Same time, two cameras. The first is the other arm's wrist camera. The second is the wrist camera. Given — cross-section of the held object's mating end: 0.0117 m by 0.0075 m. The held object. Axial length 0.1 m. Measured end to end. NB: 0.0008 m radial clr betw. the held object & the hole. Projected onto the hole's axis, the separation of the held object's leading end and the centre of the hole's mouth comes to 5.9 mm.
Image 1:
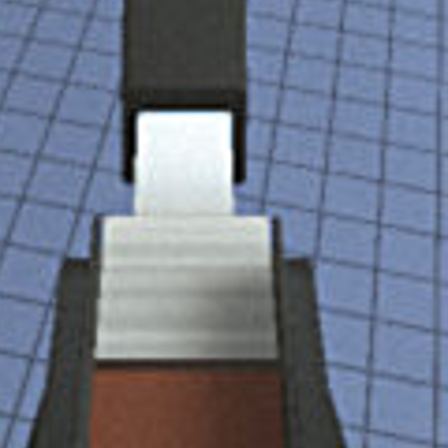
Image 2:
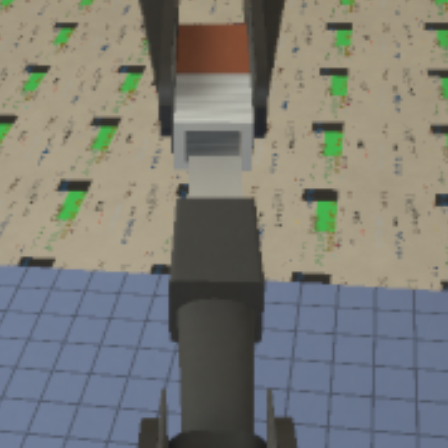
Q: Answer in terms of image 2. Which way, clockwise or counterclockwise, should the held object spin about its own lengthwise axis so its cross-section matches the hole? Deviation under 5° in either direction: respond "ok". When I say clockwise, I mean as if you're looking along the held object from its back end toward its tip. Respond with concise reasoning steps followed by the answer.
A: Across its tip, its midline runs from [190, 168] to [238, 168]
Matched to the hole, that would run from [190, 168] to [238, 168]
So it's rolled about 0°
Final answer: ok

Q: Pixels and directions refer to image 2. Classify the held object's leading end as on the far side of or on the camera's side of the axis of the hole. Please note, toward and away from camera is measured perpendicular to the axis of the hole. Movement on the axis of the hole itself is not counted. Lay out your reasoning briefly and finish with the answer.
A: Image 2: tip at [214, 168], hole at [213, 146]
Image 1: tip at [183, 242], hole at [186, 267]
Let g be the gap along the axis, d the offset away from image 2's camera, and s the offset to the right in image 2
s ≈ 0.3 mm
In image 2 it looks 4.9 mm out along the axis: 0.61 g + 0.79 d = 4.9
In image 1 it looks 2.7 mm out along the axis: 0.68 g - 0.74 d + 0.02 s = 2.7
Solving: g = 5.8 mm, d = 1.7 mm
Final answer: far side

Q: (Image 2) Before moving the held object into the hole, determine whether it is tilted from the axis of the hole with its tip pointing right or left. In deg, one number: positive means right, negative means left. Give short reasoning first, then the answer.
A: Tip at [214, 168]
50 mm back along its center line: [216, 339]
If it were straight, that would be at [216, 339]
The difference has a component of 0.0 px right
At about 5.42 px/mm, that's 0.0 / 5.42 = 0.0 mm
Its back end leans asin(0.0 / 50) = 0° that way
Final answer: 0
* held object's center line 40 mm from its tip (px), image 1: [184, 44]
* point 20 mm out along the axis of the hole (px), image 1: [186, 152]
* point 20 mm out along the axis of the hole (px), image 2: [213, 203]
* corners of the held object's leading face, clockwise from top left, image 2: [190, 155], [239, 156], [238, 181], [190, 180]
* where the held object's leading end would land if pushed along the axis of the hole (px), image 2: [214, 152]
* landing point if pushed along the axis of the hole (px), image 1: [183, 278]
